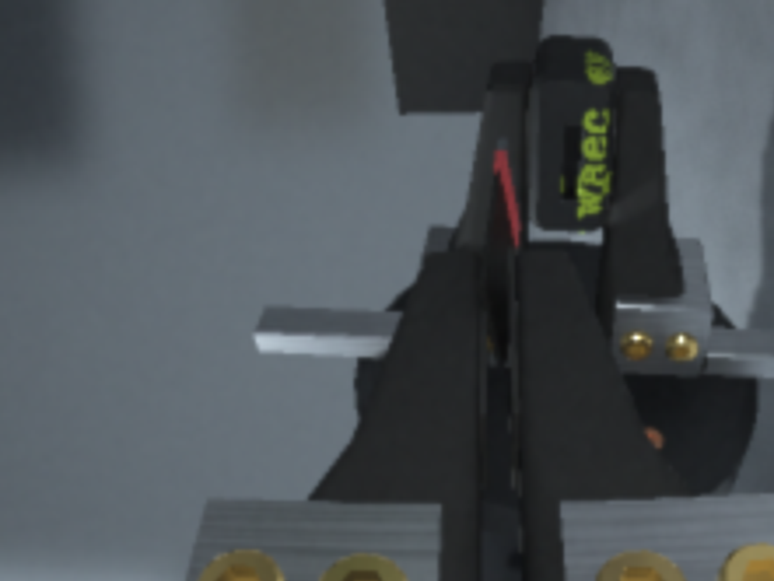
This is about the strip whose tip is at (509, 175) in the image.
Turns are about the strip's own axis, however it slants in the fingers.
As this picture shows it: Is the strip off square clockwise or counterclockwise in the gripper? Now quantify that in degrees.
Counterclockwise, 10.0°
